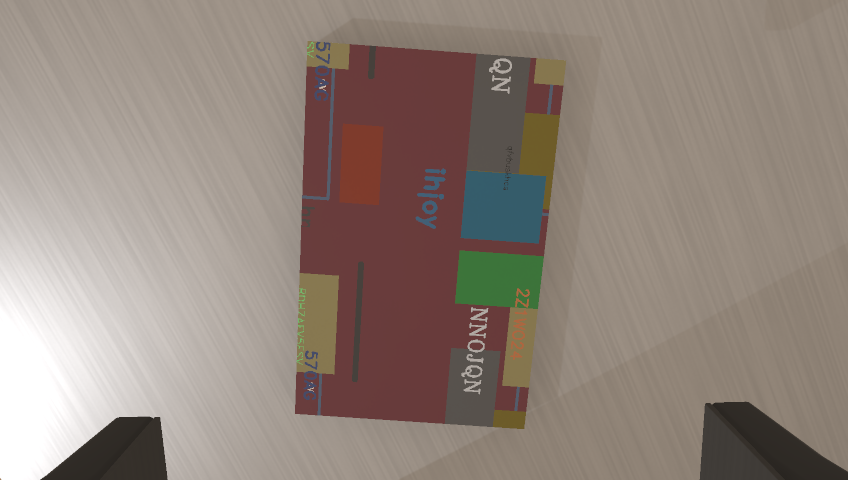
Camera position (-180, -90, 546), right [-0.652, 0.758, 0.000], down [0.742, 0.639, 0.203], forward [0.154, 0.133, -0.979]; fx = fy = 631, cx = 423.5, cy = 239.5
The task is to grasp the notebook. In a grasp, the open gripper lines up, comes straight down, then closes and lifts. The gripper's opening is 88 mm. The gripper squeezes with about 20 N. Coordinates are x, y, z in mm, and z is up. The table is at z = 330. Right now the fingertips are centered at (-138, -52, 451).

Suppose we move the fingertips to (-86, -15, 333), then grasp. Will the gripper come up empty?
Yes.

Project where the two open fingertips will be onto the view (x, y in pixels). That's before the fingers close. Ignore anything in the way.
(294, 444) and (532, 438)
